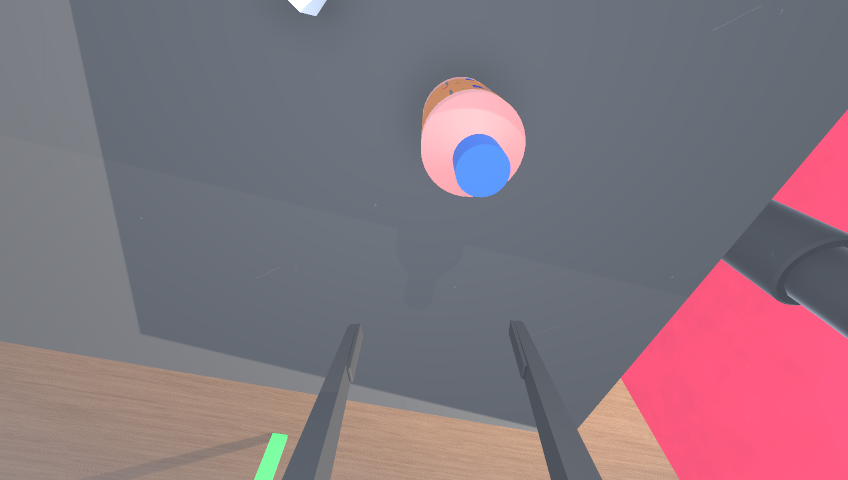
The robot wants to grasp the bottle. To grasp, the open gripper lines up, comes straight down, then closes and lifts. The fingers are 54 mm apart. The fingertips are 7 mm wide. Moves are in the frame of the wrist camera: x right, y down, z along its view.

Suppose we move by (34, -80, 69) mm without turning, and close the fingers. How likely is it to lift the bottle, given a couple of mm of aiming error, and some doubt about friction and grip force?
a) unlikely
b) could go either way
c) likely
c
